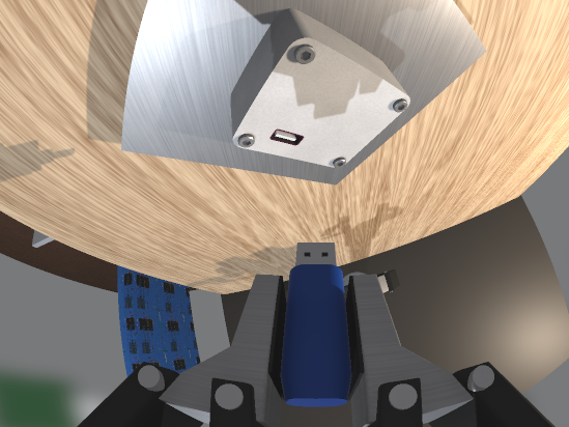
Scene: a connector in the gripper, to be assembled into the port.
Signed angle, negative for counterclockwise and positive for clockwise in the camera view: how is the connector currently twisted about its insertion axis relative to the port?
-32°
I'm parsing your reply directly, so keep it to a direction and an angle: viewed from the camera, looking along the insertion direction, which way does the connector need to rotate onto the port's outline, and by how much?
clockwise 32°
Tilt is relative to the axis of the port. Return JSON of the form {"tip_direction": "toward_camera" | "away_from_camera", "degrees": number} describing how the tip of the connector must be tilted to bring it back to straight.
{"tip_direction": "toward_camera", "degrees": 32}
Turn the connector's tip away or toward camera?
toward
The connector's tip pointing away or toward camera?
away
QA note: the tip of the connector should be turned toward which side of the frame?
Left
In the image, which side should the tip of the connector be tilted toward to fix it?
Left
